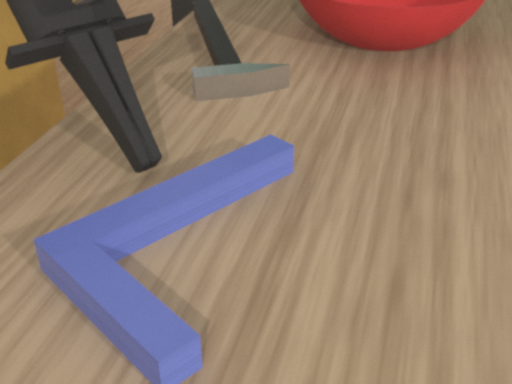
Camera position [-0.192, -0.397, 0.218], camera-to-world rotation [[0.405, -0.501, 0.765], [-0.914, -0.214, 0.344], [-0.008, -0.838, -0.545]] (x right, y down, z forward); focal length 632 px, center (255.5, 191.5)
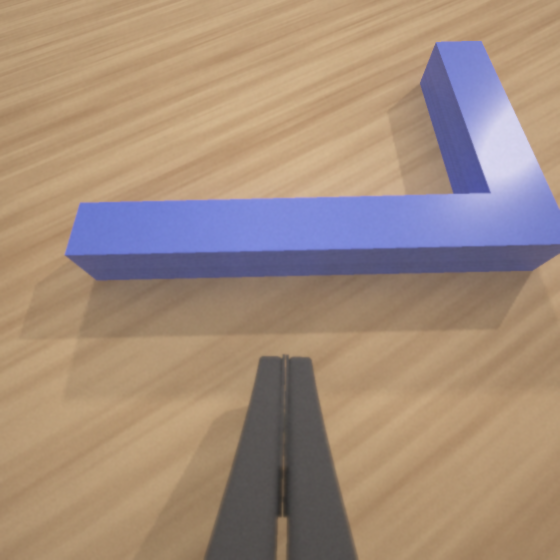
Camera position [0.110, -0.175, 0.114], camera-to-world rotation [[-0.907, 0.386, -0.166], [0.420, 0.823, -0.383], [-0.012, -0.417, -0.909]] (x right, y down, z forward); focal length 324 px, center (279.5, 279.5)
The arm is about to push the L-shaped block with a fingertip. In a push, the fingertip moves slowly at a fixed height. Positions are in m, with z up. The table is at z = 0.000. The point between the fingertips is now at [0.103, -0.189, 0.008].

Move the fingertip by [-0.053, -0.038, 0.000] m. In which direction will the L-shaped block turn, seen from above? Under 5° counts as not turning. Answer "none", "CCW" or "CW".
none

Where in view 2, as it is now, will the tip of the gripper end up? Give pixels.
[365, 223]

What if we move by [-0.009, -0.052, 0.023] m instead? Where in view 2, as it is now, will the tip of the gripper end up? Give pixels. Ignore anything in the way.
[241, 198]

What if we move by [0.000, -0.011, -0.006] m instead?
[271, 347]

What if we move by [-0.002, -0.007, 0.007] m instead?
[282, 346]
